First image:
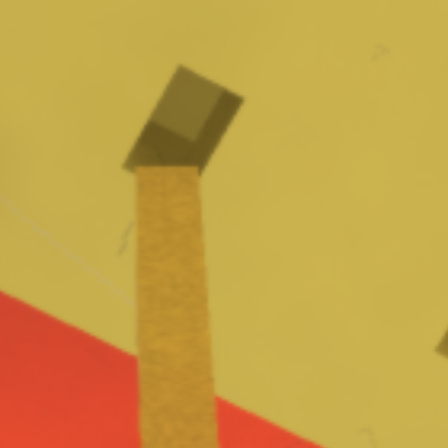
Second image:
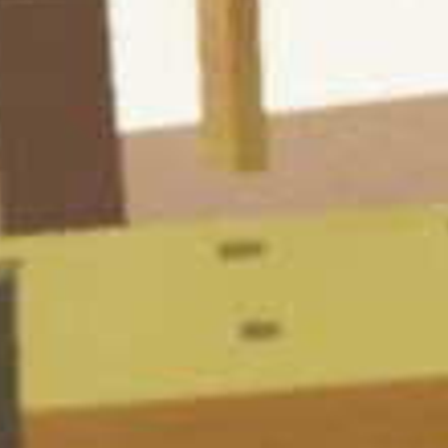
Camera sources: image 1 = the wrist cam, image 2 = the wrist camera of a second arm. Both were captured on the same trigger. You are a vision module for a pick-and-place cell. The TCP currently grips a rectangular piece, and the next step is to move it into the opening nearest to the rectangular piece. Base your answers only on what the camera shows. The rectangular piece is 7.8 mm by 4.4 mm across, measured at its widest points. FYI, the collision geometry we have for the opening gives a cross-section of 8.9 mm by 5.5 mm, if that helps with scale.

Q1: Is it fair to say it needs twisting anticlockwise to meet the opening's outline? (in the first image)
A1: No

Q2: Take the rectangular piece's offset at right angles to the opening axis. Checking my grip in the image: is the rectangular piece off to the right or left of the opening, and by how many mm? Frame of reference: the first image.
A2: Left, 1.7 mm

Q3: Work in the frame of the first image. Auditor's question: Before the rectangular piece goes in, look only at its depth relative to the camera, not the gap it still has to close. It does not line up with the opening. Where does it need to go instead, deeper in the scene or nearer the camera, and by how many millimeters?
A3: Nearer the camera, 2.7 mm

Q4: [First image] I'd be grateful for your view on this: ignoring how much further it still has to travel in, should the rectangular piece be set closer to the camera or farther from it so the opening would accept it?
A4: closer

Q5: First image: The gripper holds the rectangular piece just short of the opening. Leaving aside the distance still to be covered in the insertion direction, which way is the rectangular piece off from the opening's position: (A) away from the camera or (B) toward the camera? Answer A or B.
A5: A
